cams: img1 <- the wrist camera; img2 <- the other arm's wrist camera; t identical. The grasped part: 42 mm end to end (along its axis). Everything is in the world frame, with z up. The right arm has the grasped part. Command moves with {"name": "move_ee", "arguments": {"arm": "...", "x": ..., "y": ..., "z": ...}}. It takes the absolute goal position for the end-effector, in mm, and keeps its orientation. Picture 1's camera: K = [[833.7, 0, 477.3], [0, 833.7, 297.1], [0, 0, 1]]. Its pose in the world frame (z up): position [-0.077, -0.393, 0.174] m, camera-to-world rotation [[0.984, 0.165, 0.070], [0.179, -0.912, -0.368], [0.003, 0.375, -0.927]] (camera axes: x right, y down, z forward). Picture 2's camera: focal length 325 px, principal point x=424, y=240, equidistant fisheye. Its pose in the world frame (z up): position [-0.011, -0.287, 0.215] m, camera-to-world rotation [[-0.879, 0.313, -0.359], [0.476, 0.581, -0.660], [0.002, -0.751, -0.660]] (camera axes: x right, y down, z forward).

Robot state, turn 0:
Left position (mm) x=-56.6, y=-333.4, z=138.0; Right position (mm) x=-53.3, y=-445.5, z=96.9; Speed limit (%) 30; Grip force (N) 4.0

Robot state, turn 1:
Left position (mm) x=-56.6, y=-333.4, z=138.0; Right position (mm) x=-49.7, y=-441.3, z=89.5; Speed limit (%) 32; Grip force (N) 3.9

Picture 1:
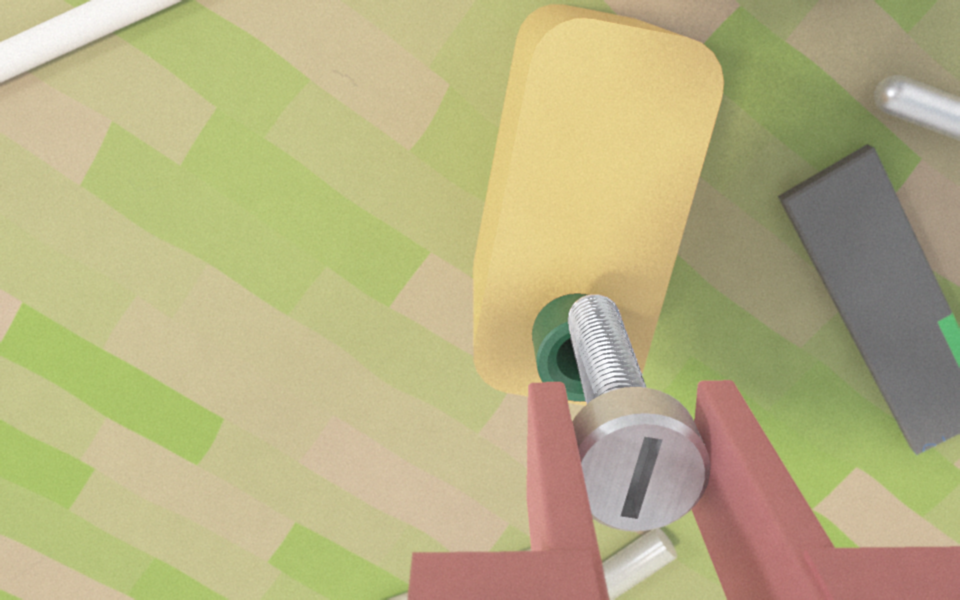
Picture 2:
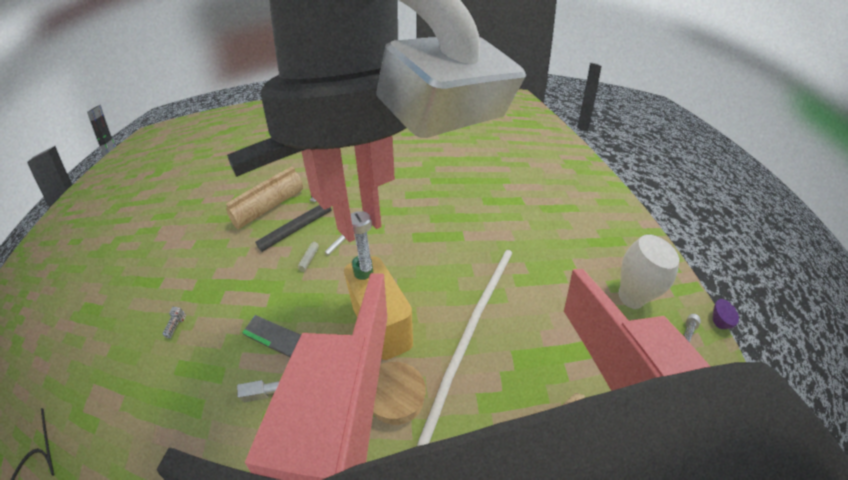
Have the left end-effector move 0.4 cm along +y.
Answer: {"name": "move_ee", "arguments": {"arm": "left", "x": -56.6, "y": -329.4, "z": 138.0}}
